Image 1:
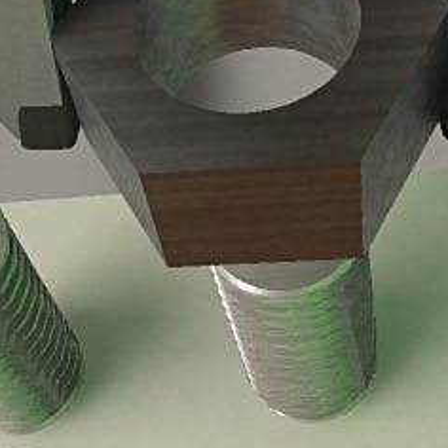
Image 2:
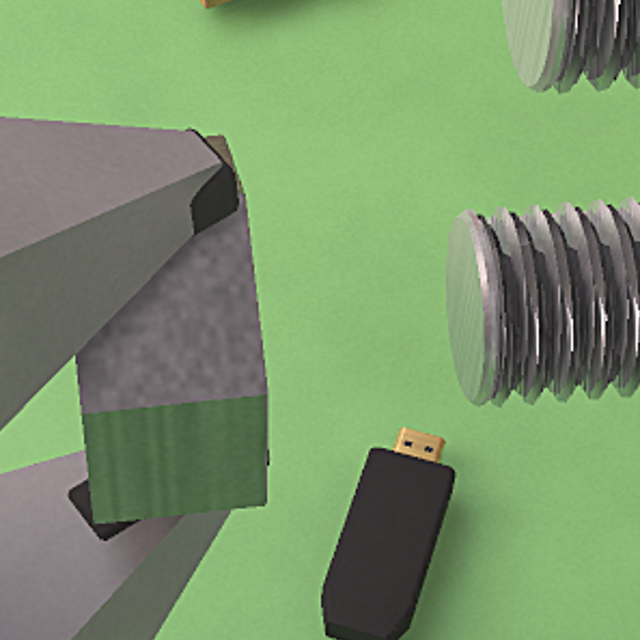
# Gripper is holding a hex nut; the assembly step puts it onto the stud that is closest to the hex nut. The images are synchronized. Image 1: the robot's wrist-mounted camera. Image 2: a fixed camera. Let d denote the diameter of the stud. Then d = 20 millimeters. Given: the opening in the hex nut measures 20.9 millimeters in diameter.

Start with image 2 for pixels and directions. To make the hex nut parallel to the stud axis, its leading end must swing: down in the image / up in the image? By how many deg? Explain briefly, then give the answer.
Leading end at [246, 318]
10 mm back along its center line: [145, 328]
If it were straight, that would be at [144, 325]
The difference has a component of 3.2 px down in the image
At about 10.21 px/mm, that's 3.2 / 10.21 = 0.3 mm
Its tail end leans asin(0.3 / 10) = 2° that way, so its leading end points up in the image
Answer: down, 2°
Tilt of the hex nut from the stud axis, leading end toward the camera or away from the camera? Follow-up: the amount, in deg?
toward, 1°
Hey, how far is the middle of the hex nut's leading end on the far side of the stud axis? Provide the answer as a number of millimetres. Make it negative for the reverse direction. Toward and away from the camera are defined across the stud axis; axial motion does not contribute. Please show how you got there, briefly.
Image 2: leading end at [246, 318], stud at [464, 309]
Image 1: leading end at [261, 126], stud at [282, 221]
Let g be the gap along the axis, d the offset away from image 2's camera, and s the offset downward in image 2
s ≈ -0.7 mm
In image 2 it looks 21.1 mm out along the axis: 0.98 g + 0.2 d = 21.1
In image 1 it looks 10.0 mm out along the axis: 0.5 g - 0.62 d + 0.6 s = 10.0
Solving: g = 21.4 mm, d = 0.5 mm
Answer: 0.5
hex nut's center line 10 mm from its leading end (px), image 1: [252, 66]
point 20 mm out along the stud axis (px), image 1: [263, 127]
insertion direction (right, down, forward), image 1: [0.17, 0.58, 0.80]
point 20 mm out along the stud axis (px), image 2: [262, 324]
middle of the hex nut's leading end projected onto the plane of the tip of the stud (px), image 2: [462, 302]
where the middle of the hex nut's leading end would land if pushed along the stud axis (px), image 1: [282, 227]
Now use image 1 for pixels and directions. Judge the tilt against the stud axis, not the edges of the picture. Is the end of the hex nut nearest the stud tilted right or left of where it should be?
left
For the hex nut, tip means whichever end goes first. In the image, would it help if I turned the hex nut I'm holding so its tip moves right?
Yes
